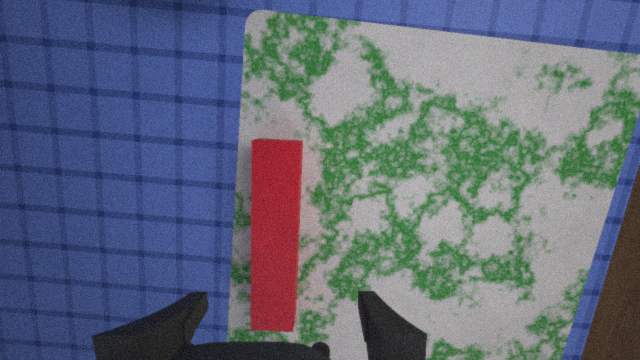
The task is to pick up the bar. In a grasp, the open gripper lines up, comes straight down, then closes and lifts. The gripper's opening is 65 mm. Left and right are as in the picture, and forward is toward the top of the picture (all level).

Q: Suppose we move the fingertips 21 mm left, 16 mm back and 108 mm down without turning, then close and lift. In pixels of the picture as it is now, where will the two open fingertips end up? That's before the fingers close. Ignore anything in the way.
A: [235, 238] and [315, 237]

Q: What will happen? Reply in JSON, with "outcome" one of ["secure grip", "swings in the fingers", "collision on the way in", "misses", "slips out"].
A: {"outcome": "secure grip"}

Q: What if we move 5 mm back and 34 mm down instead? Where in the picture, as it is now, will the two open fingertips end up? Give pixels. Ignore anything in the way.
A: [232, 271] and [350, 270]

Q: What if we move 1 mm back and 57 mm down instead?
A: [243, 247] and [347, 246]
